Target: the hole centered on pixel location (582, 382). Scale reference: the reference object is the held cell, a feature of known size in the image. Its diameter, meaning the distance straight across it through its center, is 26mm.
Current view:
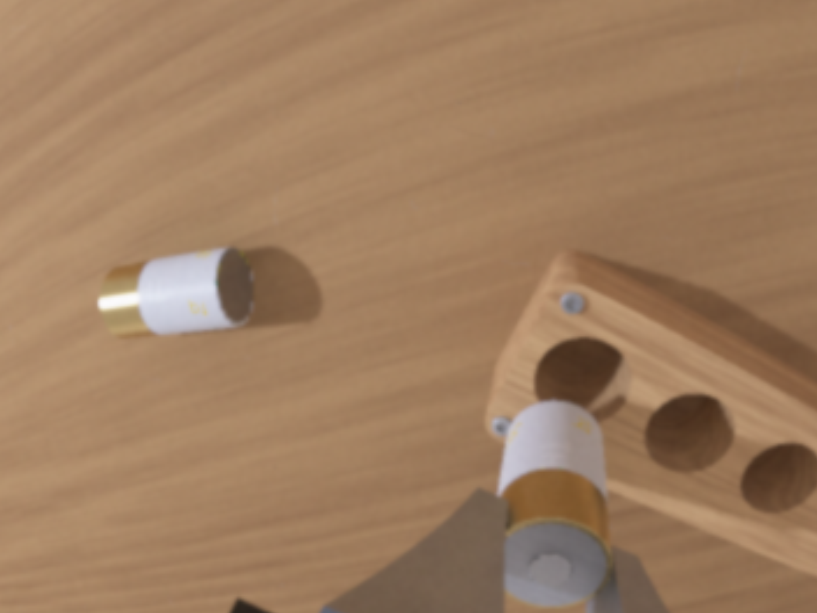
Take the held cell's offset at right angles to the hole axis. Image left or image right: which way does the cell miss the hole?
Image left
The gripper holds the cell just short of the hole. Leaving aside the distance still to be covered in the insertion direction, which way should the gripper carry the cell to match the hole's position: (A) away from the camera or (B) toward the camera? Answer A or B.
B
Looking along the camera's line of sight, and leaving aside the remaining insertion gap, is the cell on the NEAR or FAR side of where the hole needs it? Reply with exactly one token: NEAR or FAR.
FAR
